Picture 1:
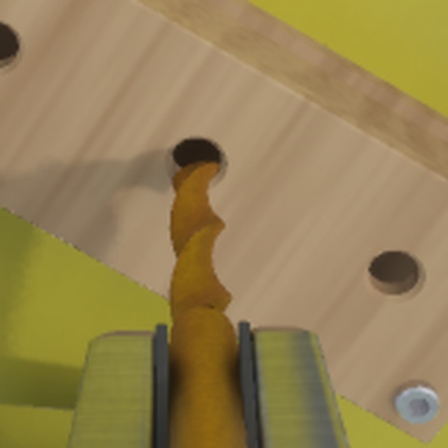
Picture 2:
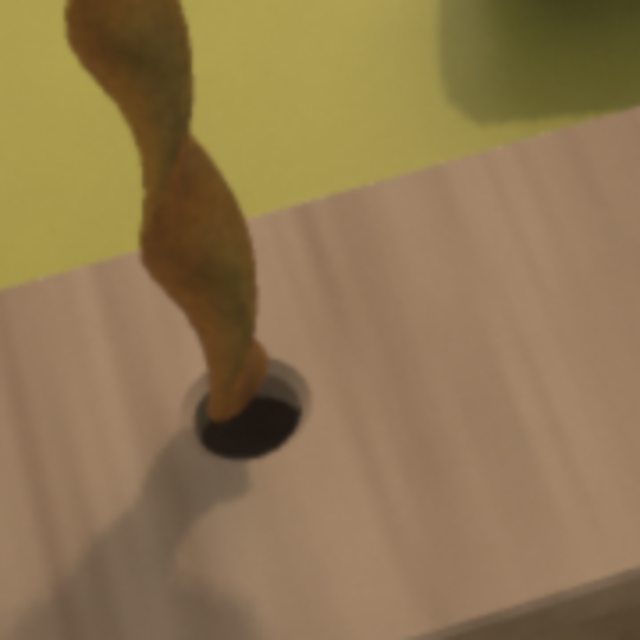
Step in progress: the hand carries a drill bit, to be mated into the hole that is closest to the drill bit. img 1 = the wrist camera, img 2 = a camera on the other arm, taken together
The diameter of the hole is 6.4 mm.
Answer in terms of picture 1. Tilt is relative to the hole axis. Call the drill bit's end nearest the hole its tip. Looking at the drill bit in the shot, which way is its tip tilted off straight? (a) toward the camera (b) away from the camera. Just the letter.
b

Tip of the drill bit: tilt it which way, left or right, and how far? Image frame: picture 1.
2.5° to the right

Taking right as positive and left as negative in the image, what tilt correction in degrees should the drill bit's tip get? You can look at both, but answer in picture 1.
2.5°

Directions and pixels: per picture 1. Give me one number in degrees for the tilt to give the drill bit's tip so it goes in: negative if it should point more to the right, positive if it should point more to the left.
-2.5°
